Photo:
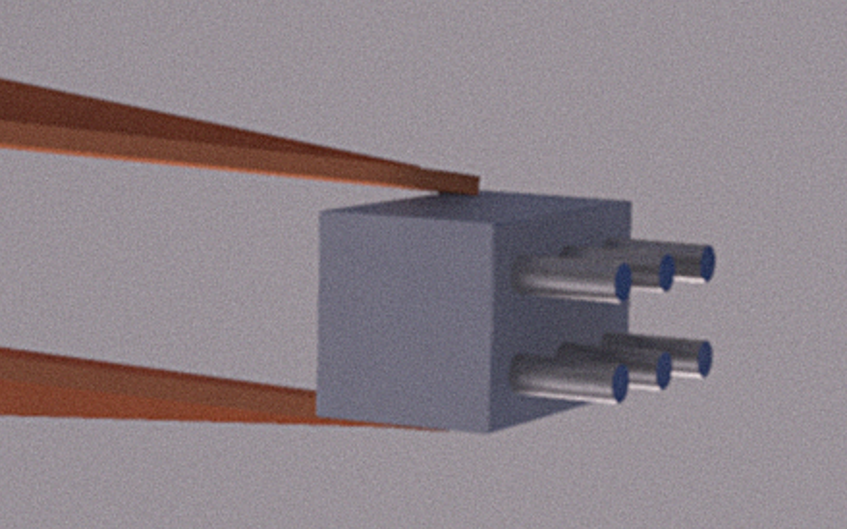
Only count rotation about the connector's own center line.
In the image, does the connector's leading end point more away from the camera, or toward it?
Toward
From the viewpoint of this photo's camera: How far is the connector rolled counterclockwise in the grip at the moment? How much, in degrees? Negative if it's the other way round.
8
